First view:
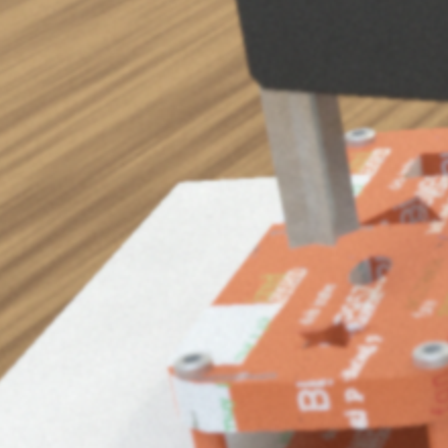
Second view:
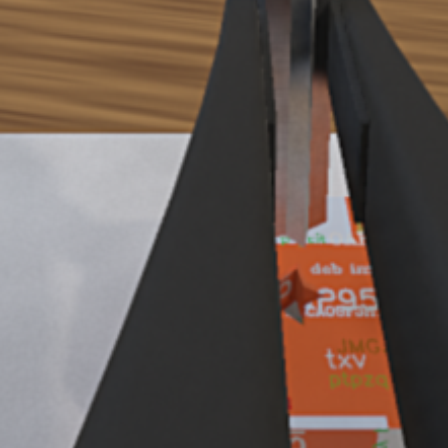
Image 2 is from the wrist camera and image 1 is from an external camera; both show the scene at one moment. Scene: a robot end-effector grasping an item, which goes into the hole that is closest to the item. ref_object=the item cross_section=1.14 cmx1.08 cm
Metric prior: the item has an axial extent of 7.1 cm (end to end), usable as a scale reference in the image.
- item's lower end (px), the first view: [320, 236]
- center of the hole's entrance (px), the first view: [330, 333]
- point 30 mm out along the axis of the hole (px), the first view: [296, 144]
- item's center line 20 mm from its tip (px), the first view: [297, 106]
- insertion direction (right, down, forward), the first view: [0.11, 0.88, 0.46]
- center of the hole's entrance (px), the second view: [288, 293]
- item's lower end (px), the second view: [290, 222]
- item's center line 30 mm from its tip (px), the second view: [294, 61]
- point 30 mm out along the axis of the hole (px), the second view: [291, 143]
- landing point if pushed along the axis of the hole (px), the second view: [288, 298]
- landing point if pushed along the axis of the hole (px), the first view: [338, 333]
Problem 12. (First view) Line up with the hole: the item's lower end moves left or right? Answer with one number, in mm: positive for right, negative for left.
-1
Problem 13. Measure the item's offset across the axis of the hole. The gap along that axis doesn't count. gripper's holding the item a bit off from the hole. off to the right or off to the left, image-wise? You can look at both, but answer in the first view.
to the right
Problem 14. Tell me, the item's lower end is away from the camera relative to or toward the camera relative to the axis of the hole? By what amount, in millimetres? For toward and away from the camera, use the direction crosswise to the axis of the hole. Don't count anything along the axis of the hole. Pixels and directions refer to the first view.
0 mm
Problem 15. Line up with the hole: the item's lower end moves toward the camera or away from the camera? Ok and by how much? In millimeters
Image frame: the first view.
0 mm
